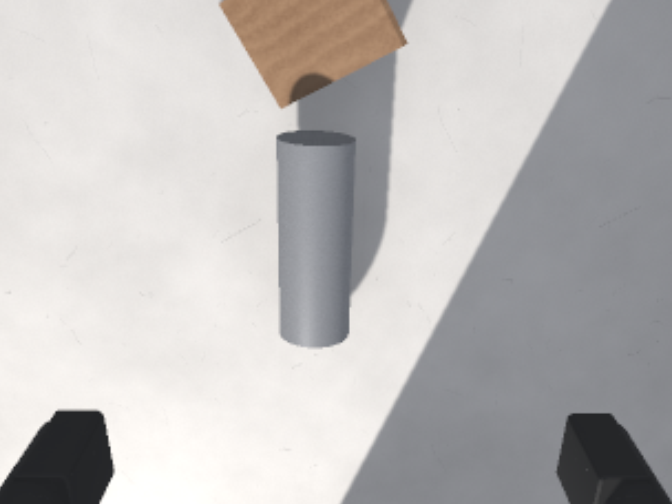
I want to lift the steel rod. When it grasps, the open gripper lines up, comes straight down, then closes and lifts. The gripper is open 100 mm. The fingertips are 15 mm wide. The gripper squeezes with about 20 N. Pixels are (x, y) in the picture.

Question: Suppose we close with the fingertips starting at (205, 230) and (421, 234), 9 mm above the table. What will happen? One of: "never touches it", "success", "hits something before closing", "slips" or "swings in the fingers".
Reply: success
